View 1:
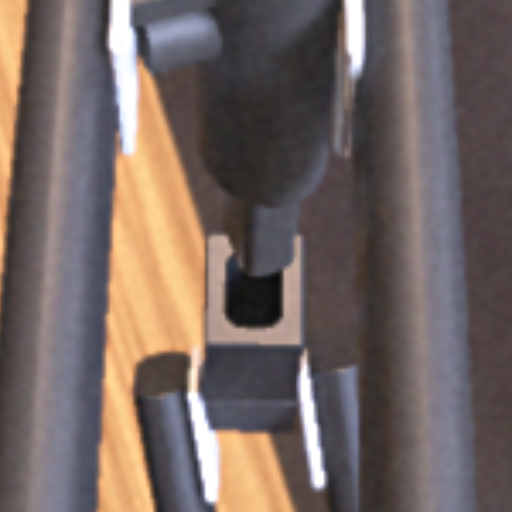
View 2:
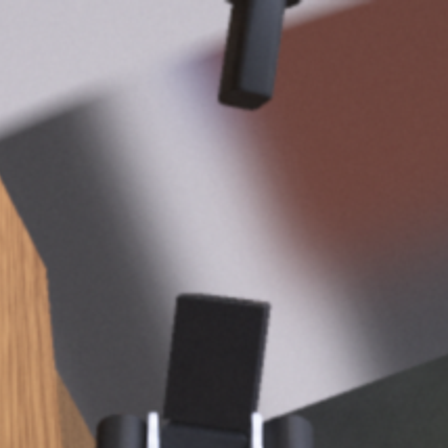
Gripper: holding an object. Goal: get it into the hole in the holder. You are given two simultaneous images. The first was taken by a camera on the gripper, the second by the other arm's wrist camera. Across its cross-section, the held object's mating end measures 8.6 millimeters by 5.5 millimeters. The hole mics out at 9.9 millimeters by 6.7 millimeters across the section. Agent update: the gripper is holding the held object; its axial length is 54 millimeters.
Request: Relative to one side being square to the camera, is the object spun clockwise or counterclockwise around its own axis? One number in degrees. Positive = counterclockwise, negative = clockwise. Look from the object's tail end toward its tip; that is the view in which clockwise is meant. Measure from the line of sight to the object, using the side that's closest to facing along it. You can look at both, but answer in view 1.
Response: 23
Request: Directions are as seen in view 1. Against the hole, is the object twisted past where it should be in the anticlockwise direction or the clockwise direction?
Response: anticlockwise
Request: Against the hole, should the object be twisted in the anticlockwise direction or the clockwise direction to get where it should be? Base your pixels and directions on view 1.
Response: clockwise
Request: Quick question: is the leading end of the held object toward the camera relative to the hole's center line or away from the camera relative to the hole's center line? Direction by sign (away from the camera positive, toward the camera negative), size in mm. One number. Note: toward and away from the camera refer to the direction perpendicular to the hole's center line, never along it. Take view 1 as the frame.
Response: -6.9
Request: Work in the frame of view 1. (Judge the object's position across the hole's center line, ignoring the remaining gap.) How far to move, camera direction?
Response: 6.9 mm away from the camera.
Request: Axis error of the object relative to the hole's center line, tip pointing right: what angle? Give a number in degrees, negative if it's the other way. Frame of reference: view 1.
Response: 0
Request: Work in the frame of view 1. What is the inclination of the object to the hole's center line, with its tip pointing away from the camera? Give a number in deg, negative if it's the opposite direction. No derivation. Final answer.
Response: -7
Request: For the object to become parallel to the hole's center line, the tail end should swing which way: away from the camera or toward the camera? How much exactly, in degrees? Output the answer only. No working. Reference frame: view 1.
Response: Toward, 7°
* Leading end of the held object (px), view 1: (256, 240)
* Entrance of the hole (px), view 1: (254, 288)
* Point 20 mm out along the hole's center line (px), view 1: (257, 205)
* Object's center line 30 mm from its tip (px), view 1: (266, 38)
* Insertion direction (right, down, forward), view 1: [0.02, 0.53, 0.85]
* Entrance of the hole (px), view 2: (226, 297)
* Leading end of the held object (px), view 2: (244, 100)
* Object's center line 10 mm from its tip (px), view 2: (254, 28)
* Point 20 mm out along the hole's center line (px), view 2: (244, 149)
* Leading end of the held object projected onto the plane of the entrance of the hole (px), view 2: (220, 298)
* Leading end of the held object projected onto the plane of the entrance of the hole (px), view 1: (252, 344)
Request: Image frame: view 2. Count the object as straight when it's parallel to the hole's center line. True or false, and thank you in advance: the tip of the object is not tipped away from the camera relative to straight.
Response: True
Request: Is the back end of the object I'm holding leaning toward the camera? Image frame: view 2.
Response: No.
